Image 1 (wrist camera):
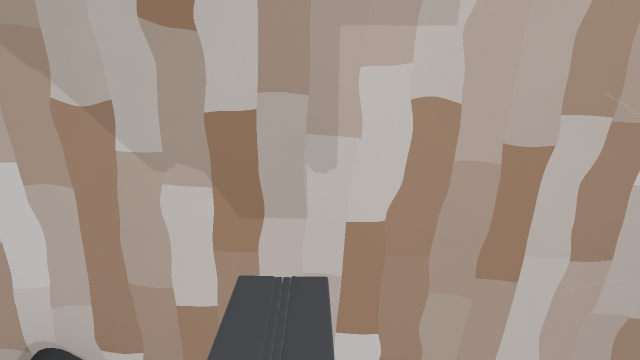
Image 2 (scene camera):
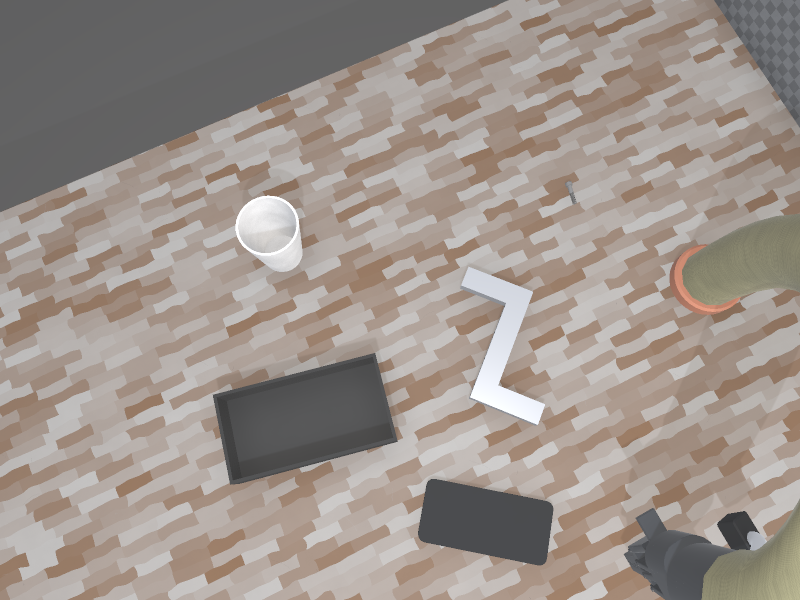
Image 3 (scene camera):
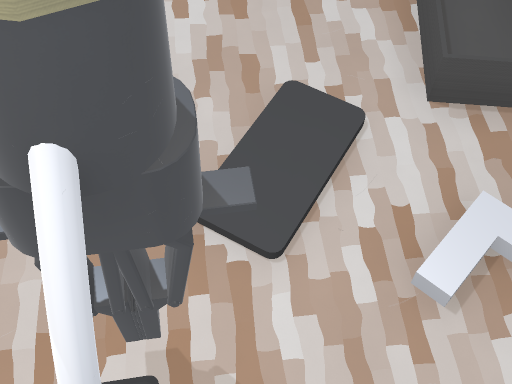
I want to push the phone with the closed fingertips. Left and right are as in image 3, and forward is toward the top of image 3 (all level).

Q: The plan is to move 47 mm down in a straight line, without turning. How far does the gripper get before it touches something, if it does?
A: About 41 mm
